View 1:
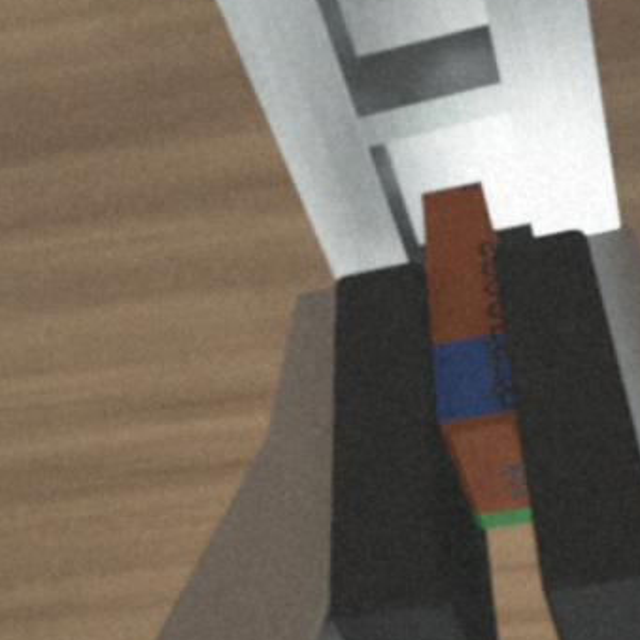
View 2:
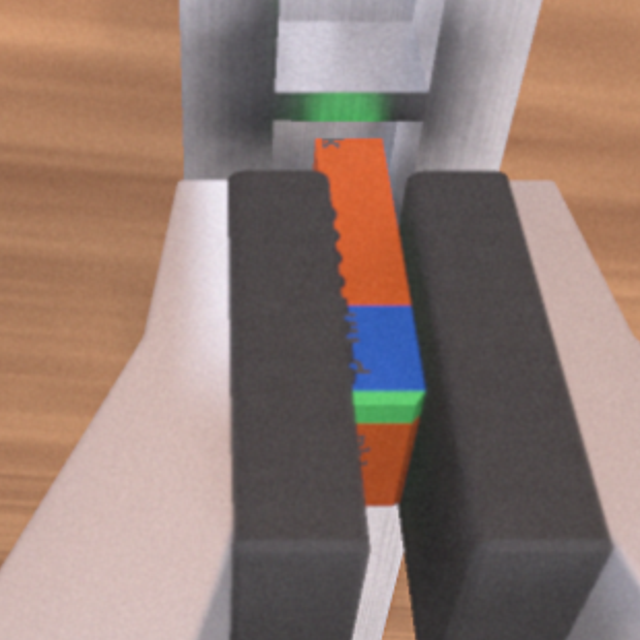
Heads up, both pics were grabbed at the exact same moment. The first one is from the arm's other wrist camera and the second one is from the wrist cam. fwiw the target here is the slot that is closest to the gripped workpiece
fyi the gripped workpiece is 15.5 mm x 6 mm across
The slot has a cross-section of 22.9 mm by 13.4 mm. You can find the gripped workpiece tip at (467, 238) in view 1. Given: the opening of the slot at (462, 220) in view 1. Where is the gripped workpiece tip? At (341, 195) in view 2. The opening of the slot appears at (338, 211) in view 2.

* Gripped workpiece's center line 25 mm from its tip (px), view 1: (491, 440)
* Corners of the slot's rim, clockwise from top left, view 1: (367, 147), (508, 113), (546, 284), (424, 309)
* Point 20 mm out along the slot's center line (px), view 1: (481, 373)
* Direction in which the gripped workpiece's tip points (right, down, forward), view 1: [0.00, -0.69, 0.72]
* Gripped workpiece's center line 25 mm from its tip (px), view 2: (367, 415)
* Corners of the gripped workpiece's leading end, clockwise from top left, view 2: (321, 139), (373, 139), (358, 245), (312, 245)
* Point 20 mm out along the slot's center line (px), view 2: (357, 380)
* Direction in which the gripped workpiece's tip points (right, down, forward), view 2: [0.00, -0.69, 0.72]
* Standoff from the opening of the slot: 0.2 mm
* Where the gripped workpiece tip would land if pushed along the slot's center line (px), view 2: (341, 193)
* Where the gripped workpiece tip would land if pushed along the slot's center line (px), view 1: (467, 237)
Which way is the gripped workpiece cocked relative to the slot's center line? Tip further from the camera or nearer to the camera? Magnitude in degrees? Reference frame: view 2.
0°
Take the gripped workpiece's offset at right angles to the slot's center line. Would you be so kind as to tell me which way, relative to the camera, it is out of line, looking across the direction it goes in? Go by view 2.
Toward the camera
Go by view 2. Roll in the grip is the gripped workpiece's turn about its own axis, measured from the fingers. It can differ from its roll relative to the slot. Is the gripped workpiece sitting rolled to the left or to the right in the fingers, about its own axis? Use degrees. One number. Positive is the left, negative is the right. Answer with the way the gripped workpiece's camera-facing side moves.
0
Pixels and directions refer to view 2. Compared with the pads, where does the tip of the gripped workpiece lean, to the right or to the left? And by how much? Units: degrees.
0°
